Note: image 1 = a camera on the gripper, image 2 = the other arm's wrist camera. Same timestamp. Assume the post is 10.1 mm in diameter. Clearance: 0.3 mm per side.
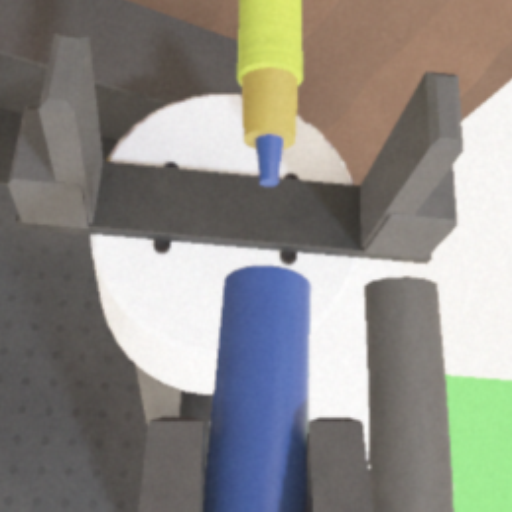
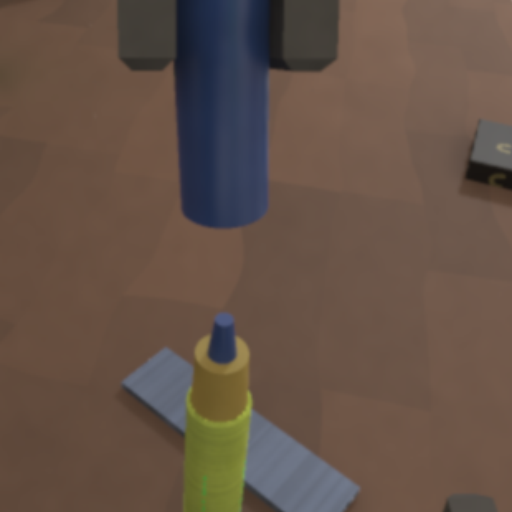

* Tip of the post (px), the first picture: [269, 182]
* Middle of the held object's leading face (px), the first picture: [267, 283]
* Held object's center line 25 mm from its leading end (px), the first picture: [257, 464]
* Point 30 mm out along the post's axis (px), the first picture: [267, 373]
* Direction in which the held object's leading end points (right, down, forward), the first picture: [0.06, -0.77, 0.64]
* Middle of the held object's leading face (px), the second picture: [224, 207]
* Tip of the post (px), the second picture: [224, 319]
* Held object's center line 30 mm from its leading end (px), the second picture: [220, 10]
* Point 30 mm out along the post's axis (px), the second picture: [234, 161]
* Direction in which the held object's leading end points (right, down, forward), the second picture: [0.03, 0.90, 0.44]
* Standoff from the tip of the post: 18.2 mm
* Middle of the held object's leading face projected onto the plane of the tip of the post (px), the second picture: [219, 295]
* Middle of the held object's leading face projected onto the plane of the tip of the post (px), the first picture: [268, 170]
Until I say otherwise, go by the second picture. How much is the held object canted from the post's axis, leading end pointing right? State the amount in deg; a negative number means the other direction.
4.1
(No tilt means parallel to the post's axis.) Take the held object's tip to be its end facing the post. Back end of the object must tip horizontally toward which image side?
Right
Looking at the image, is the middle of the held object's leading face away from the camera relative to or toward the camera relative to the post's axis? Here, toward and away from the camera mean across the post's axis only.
Away
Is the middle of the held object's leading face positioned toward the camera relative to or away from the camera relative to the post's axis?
Away
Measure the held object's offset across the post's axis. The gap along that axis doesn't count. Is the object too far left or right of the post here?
left
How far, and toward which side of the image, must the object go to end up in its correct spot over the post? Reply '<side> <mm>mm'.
right 1.0mm
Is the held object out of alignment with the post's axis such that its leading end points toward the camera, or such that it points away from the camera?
Toward
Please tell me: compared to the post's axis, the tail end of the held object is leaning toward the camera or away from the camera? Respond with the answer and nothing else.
Away
